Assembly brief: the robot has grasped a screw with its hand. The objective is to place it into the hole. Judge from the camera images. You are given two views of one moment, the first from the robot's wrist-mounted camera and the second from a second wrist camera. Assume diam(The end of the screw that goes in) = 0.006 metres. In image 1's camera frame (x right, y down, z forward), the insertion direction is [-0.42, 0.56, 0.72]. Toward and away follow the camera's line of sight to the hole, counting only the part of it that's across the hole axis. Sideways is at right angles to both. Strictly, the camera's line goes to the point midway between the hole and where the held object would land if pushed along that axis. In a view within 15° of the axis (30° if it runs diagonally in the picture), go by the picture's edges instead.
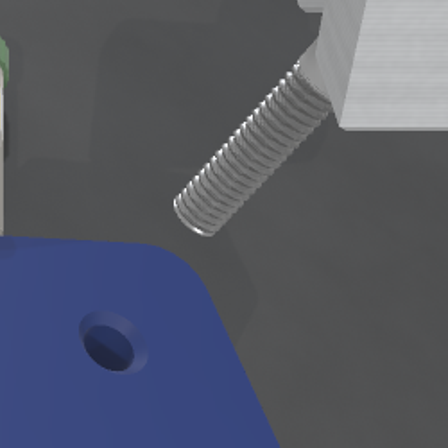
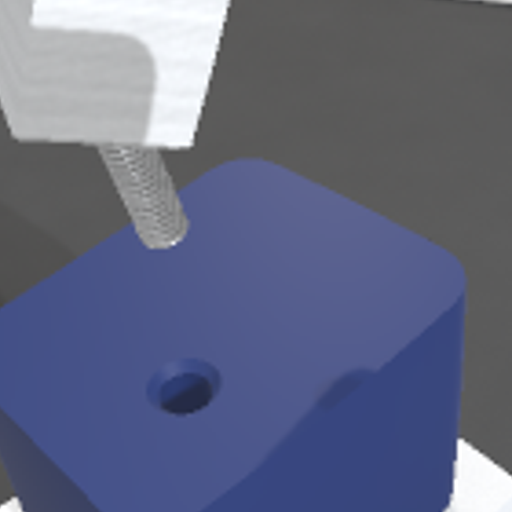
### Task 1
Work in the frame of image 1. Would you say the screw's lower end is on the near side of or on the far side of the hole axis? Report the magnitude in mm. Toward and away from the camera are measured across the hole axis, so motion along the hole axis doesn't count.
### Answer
Near side, 1.5 mm

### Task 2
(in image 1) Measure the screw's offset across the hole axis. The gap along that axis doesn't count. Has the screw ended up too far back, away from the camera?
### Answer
No

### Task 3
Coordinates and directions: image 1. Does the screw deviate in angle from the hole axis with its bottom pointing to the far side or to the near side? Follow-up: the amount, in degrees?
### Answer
Near side, 9°

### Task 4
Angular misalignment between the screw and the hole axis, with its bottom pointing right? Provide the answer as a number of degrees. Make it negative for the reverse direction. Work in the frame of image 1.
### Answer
-5

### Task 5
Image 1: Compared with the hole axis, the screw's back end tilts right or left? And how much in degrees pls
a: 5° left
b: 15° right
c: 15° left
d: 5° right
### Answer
d
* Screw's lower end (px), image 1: (193, 217)
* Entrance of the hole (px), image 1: (113, 341)
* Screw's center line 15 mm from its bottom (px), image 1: (287, 115)
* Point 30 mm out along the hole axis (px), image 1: (243, 178)
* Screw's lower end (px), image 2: (164, 231)
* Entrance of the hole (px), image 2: (183, 386)
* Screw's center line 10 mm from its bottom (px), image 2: (136, 166)
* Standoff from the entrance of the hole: 23.4 mm
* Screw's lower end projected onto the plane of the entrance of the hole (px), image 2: (197, 377)
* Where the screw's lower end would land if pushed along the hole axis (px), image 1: (98, 340)
